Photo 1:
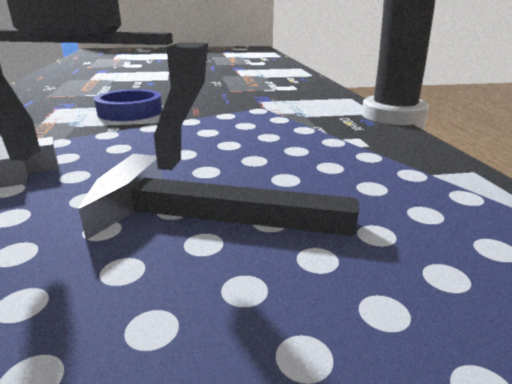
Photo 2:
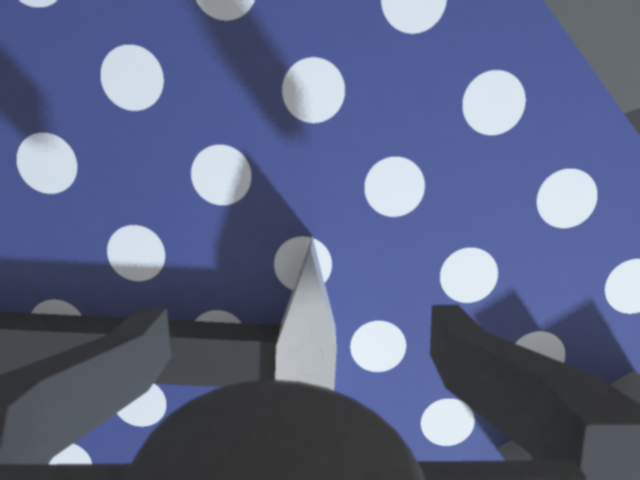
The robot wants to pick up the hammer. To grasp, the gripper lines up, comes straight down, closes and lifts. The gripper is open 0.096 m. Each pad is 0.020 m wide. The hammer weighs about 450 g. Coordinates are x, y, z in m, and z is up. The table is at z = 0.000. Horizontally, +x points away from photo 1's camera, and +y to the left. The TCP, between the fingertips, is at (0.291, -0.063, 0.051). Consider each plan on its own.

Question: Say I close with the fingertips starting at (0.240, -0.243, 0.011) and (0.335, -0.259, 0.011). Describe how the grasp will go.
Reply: It swings in the fingers, since they grip too far from its center of mass.

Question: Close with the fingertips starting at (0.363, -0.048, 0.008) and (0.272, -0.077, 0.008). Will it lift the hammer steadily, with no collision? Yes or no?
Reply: Yes

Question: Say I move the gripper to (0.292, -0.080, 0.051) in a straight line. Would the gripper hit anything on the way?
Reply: No.

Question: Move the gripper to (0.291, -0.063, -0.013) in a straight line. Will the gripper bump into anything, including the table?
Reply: Yes.

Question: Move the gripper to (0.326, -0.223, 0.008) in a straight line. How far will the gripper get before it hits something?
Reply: About 0.124 m
